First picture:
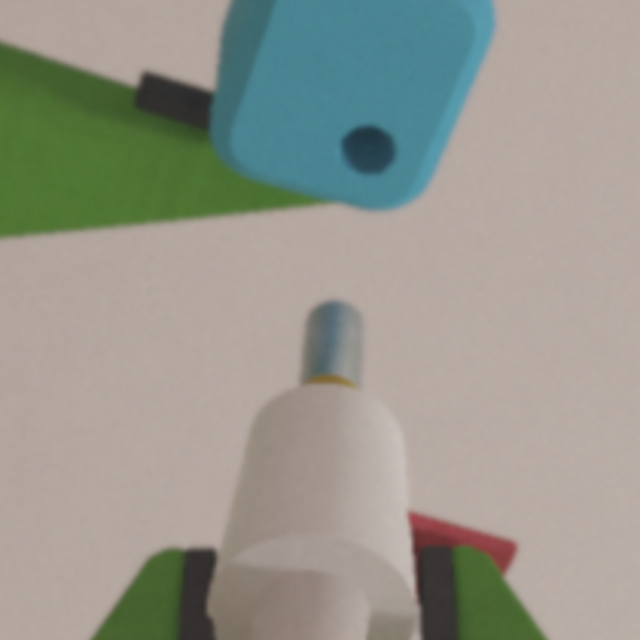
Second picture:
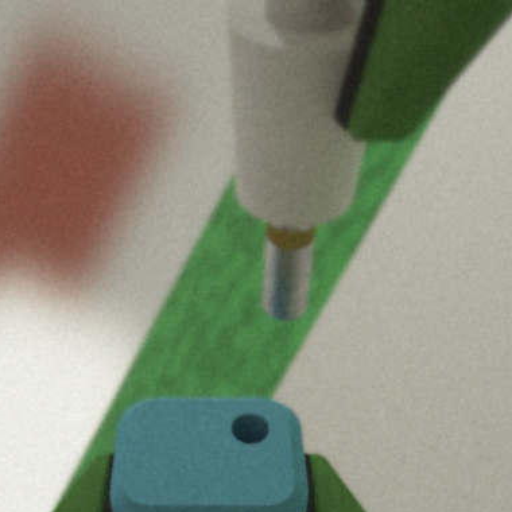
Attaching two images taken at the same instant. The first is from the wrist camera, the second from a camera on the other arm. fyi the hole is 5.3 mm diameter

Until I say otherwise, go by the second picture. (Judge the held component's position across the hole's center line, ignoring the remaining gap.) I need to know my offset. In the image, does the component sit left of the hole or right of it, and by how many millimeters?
Right of it, 3.3 mm

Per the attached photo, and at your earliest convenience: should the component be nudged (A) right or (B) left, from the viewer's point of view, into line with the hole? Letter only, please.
B

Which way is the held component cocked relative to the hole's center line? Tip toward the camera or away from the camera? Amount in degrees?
3° away

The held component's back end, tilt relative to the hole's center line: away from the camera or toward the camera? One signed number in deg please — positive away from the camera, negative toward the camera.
-3

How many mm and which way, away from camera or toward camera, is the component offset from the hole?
1.9 mm toward the camera.

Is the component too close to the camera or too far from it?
Too close
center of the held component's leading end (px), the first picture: x=335, y=324
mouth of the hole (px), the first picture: x=367, y=151
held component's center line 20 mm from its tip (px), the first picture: x=323, y=477
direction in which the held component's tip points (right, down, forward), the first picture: [0.05, -0.57, 0.82]
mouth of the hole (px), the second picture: x=250, y=428
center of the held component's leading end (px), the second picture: x=284, y=305
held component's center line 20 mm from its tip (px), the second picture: x=296, y=159
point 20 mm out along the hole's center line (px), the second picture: x=255, y=324
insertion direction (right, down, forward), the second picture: [0.00, 0.73, 0.68]
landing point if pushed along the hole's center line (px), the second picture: x=273, y=440
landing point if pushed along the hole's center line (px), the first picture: x=334, y=171

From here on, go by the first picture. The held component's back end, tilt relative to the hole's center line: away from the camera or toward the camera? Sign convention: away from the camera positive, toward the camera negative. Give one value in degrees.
-1
